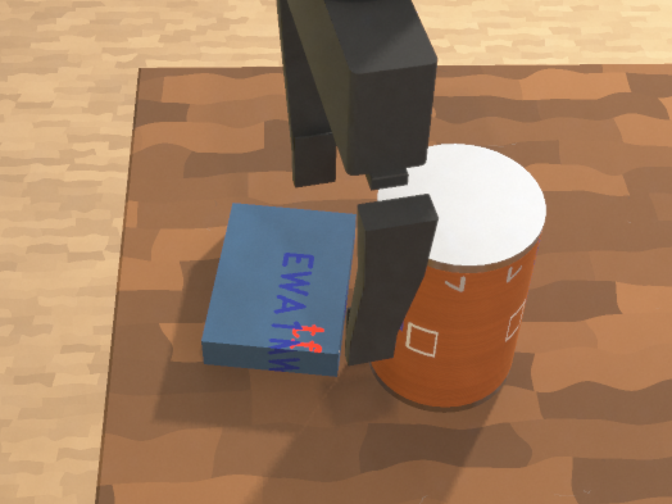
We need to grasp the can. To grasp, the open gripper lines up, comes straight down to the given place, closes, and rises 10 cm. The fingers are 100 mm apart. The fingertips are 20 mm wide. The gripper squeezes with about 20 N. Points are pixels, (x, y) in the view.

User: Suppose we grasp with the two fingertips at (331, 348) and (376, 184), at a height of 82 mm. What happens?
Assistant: A finger catches its edge, and pushes it aside.
